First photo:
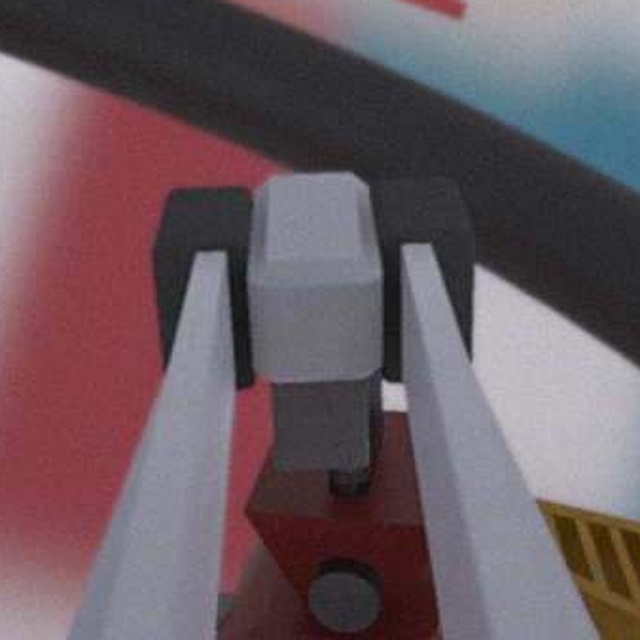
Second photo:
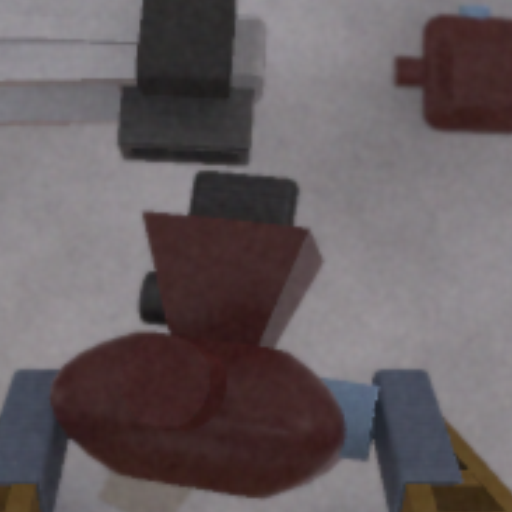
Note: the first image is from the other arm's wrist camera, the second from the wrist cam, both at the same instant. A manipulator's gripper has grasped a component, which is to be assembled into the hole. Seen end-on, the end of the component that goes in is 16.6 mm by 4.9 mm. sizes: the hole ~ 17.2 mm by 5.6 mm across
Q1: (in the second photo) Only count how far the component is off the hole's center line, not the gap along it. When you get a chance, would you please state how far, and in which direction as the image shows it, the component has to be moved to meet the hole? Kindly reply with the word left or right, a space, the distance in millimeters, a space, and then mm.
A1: left 10.2 mm

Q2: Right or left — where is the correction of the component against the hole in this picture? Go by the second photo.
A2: Left

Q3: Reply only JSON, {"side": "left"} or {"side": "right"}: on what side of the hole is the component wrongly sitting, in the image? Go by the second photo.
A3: {"side": "right"}

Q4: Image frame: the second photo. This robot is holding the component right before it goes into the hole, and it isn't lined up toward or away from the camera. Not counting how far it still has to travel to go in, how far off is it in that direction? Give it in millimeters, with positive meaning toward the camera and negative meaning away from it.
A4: +4.6 mm

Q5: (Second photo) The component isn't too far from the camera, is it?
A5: No, it isn't.

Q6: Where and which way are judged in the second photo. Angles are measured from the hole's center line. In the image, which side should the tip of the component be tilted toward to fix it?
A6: Left

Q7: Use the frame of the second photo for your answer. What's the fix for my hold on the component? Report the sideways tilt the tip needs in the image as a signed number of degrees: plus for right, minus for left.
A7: -5°

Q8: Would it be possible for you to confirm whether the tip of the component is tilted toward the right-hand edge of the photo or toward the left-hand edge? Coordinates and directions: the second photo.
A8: It is tilted toward the right-hand edge.
